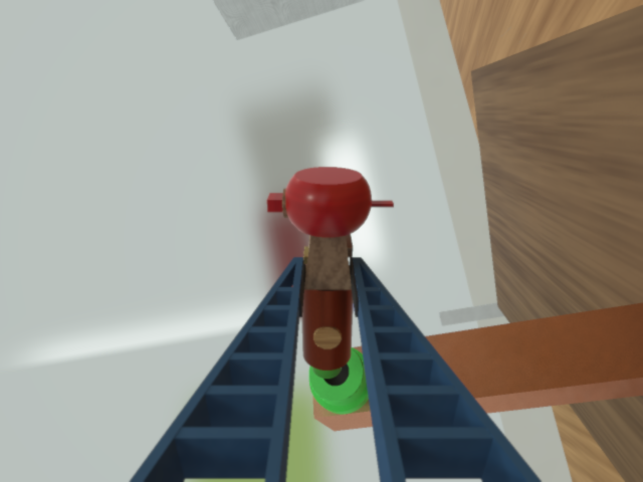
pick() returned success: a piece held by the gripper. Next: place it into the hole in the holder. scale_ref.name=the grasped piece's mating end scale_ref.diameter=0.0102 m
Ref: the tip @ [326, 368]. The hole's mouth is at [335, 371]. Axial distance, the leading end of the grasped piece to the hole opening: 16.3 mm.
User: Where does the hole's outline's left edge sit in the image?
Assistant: [322, 372]
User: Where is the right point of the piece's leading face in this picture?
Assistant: [340, 369]
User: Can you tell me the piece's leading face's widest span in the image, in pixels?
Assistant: 28 px
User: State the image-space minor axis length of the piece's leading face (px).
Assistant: 20 px
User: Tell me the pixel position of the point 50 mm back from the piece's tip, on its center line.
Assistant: [327, 238]
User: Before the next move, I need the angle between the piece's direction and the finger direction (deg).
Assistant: 90°
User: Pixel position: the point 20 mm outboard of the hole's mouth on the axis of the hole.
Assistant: [322, 355]
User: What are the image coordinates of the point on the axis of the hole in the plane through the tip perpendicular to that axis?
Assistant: [325, 359]
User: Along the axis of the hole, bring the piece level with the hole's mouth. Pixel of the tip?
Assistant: [336, 379]
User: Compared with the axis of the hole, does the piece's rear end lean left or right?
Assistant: right
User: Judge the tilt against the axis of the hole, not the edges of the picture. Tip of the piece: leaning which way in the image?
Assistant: Left
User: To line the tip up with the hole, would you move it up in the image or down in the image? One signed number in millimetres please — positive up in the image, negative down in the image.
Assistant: 3
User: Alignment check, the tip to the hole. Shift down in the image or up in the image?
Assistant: up
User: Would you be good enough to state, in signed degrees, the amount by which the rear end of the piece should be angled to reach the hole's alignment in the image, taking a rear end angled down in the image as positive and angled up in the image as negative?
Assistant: +30°
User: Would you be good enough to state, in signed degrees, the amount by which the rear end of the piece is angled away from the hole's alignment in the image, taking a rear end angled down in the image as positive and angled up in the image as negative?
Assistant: -30°
